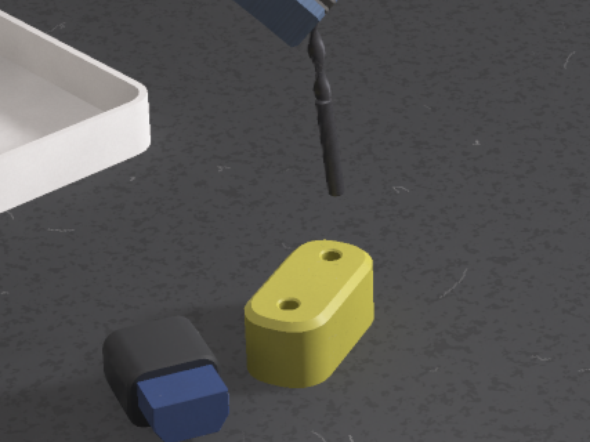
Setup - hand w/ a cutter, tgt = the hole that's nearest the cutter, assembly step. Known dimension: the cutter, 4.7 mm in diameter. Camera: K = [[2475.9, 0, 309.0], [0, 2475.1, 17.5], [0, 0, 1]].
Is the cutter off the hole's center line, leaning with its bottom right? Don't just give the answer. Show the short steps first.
Bottom at (336, 193)
30 mm back along its center line: (322, 92)
If it were straight, that would be at (333, 95)
The difference has a component of 11.6 px left
At about 3.75 px/mm, that's 11.6 / 3.75 = 3.1 mm
Its rear end leans asin(3.1 / 30) = 6° that way, so its bottom points right
Answer: yes
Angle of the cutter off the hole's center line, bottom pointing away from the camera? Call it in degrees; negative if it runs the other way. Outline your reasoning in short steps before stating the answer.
If it were straight, the cutter would be seen about 61° from end-on
It's seen about 65° from end-on
Its rear end leans 65 - 61 = 4° away from the camera, so its bottom points toward the camera
Answer: -4
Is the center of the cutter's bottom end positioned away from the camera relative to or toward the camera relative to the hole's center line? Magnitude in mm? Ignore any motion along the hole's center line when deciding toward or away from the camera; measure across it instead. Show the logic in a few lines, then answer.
Bottom at (336, 193), hole at (330, 254)
Gap along the axis ≈ 18.9 mm
Pushed straight in, it lands at (338, 253)
Its miss has a component of 1.1 px away from the camera
Scale that way ≈ 1.87 px/mm
Offset = 1.1 / 1.87 = 0.6 mm
Answer: away, 0.6 mm
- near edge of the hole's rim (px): (331, 259)
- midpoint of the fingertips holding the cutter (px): (319, 21)
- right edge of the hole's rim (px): (340, 254)
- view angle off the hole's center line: 59°
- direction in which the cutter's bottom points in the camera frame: [0.13, 0.92, 0.36]
